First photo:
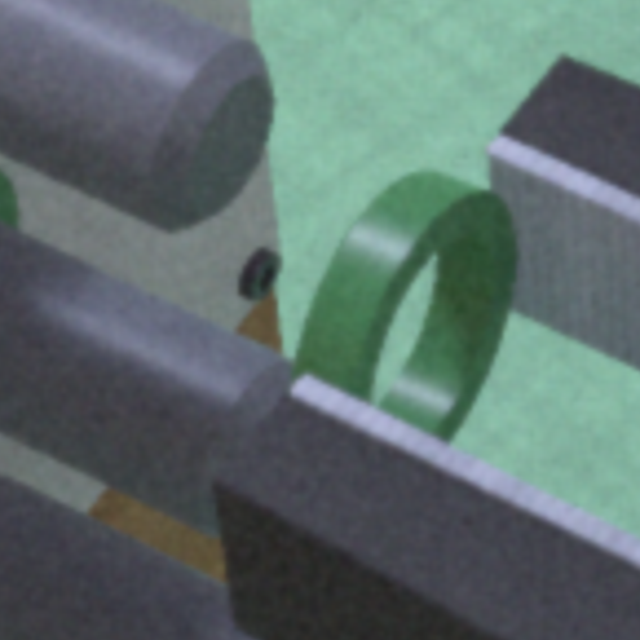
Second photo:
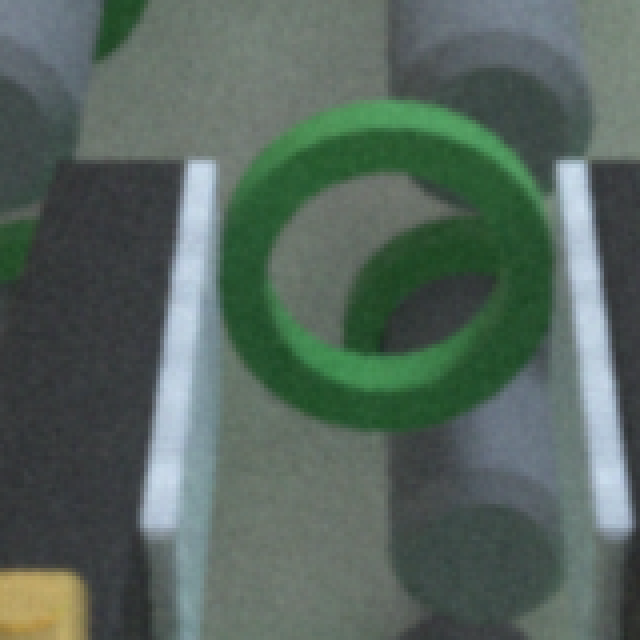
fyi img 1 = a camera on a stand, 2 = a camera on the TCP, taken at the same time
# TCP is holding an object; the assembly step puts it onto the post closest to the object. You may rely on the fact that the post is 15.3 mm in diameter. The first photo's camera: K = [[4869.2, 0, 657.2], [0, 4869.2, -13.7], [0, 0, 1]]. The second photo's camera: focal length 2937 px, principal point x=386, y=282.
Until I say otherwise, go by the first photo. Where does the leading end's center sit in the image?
x=375, y=320
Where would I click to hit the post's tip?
x=231, y=146
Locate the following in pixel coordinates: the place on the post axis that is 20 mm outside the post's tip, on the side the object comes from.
x=463, y=253
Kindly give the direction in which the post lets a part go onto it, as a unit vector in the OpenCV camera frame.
[-0.86, -0.37, 0.35]
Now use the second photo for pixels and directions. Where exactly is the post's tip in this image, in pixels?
x=492, y=134
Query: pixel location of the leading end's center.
x=384, y=252
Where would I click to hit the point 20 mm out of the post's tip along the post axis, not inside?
x=505, y=266
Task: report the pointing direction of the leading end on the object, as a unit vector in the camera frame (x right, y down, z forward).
[-0.03, -0.45, 0.89]
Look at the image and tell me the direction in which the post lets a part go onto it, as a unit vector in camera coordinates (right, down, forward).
[-0.01, -0.49, 0.87]
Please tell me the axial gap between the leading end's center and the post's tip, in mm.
17.8 mm
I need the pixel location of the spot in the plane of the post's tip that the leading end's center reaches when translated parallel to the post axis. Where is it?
x=382, y=136
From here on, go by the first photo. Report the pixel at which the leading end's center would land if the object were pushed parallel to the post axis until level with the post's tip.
x=168, y=223
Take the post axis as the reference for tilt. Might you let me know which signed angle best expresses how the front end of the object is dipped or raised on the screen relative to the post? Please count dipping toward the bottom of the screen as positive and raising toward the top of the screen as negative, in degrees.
+3°
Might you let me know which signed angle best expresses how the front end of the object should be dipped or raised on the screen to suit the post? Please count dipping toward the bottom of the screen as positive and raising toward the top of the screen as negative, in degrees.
-3°
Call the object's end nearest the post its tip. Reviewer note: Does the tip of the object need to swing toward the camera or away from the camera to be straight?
The tip needs to swing 2° toward the camera.
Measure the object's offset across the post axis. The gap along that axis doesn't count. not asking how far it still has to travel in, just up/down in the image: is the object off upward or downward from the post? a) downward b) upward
a
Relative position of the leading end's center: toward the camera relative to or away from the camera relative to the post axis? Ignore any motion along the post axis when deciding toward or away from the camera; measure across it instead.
toward
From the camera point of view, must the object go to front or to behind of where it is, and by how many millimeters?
To behind, 4.3 mm
